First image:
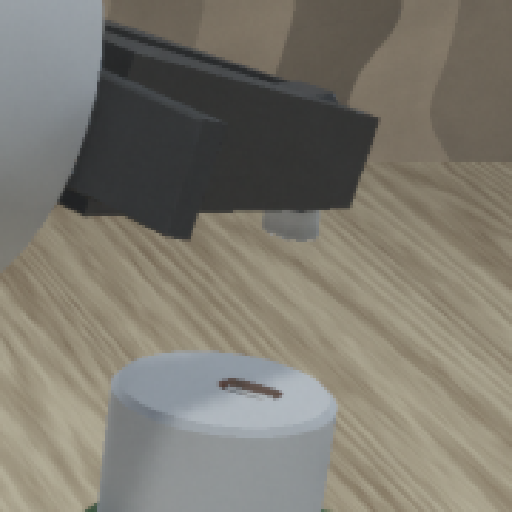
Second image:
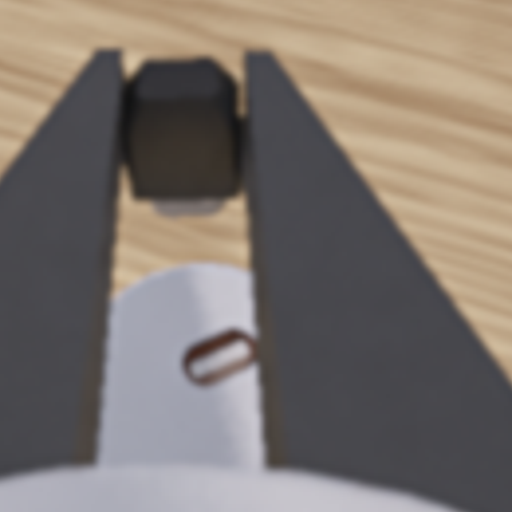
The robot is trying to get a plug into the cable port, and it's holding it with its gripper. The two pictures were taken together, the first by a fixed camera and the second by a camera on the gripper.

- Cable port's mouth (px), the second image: [219, 356]
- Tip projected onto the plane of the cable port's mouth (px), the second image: [189, 303]
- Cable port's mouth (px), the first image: [250, 389]
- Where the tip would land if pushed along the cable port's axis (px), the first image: [269, 374]
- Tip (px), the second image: [188, 198]

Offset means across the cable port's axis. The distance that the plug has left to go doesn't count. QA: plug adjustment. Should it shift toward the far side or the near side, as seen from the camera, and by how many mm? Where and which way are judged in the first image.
Near side, 10.0 mm
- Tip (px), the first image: [289, 233]

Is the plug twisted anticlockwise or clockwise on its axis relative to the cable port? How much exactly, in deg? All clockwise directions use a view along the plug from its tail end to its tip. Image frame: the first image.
25° clockwise
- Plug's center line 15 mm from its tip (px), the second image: [183, 136]
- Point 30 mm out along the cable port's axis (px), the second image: [221, 246]

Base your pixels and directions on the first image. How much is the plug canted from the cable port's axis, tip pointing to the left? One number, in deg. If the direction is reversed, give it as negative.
-3

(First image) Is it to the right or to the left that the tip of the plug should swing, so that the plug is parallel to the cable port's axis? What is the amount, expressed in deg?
3° left
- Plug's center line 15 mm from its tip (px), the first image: [296, 156]
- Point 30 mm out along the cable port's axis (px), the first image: [270, 240]

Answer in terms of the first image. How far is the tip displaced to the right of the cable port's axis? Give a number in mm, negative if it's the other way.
3.4

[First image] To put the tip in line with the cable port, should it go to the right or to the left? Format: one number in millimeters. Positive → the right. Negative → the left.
-3.4

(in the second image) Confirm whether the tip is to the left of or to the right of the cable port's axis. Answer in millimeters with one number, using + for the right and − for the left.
-5.1

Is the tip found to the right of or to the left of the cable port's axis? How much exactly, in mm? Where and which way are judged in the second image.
5.1 mm left
